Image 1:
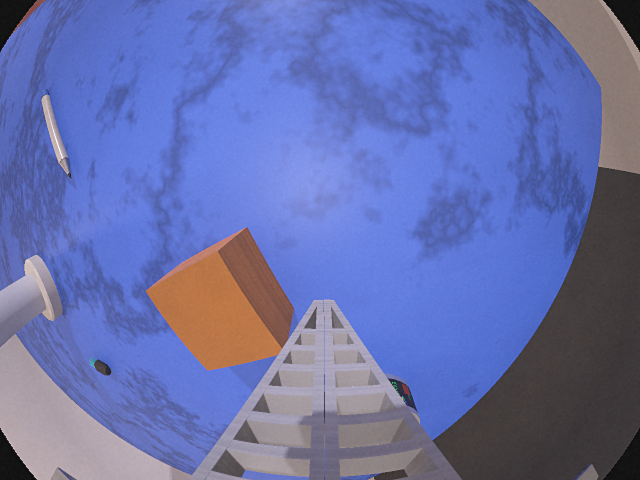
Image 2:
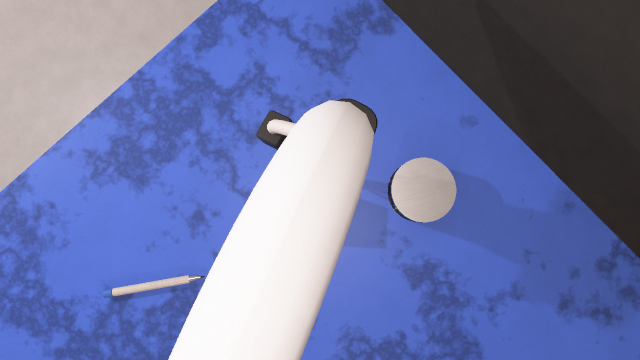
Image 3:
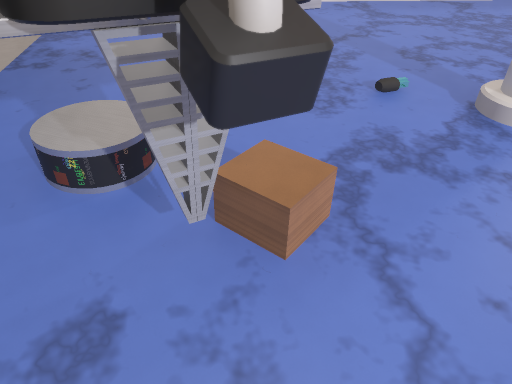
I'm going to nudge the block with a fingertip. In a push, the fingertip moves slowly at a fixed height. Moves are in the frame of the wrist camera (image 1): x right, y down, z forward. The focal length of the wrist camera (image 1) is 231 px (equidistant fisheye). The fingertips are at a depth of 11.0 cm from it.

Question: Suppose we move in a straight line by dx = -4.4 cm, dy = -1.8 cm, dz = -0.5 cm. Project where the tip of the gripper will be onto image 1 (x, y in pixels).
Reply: [233, 272]

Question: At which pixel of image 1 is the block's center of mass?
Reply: [223, 302]

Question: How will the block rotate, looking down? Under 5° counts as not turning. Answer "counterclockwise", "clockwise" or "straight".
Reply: counterclockwise
